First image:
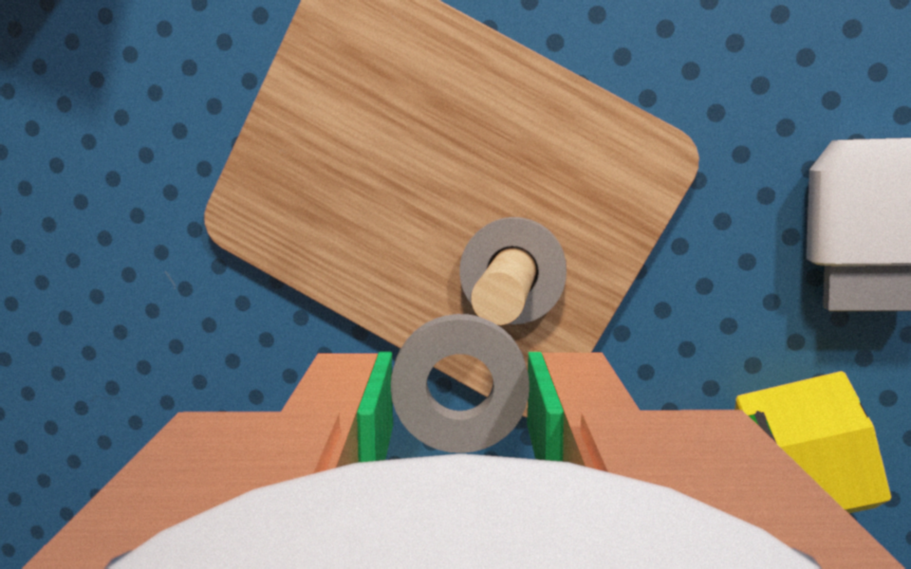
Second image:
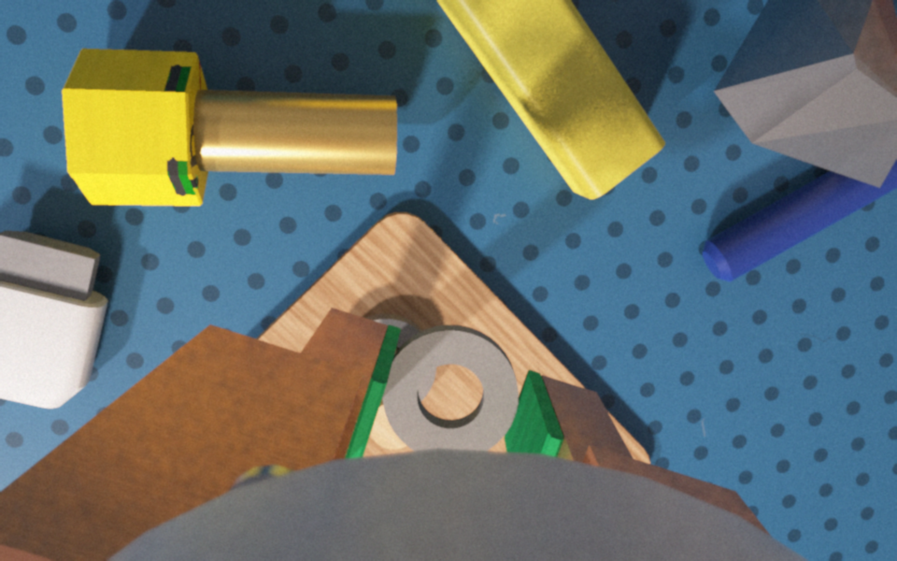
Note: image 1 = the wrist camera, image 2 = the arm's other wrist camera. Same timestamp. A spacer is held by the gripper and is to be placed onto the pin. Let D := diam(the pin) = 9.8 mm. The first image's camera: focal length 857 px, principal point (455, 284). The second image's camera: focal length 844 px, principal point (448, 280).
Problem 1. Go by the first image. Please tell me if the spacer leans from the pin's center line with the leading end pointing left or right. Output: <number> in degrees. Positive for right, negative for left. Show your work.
Leading end at (459, 379)
10 mm back along its center line: (460, 396)
If it were straight, that would be at (451, 395)
The difference has a component of 8.4 px right
At about 5.97 px/mm, that's 8.4 / 5.97 = 1.4 mm
Its back end leans asin(1.4 / 10) = 8° that way, so its leading end points left
Answer: -8

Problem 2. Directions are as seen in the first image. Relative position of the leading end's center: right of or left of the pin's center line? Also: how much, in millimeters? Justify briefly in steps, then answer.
Leading end at (459, 379), pin at (497, 298)
Gap along the axis ≈ 9.1 mm
Pushed straight on, it lands at (466, 366)
Its miss has a component of 30.8 px left
Scale that way ≈ 5.34 px/mm
Offset = 30.8 / 5.34 = 5.8 mm
Answer: 5.8 mm left

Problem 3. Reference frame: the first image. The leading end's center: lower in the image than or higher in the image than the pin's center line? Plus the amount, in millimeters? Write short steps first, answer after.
Leading end at (459, 379), pin at (497, 298)
Gap along the axis ≈ 9.1 mm
Pushed straight on, it lands at (466, 366)
Its miss has a component of 68.4 px down in the image
Scale that way ≈ 5.25 px/mm
Offset = 68.4 / 5.25 = 13.0 mm
Answer: 13.0 mm lower

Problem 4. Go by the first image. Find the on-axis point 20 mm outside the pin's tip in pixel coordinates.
(485, 320)

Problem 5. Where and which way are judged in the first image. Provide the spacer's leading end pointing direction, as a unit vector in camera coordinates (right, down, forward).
[0.00, -0.17, 0.98]

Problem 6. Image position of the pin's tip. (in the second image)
(394, 425)

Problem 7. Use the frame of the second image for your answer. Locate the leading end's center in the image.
(450, 388)

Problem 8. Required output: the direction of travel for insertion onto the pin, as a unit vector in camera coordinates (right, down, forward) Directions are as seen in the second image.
[-0.13, -0.23, 0.97]

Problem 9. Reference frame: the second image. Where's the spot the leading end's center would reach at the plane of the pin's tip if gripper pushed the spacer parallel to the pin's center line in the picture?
(444, 371)
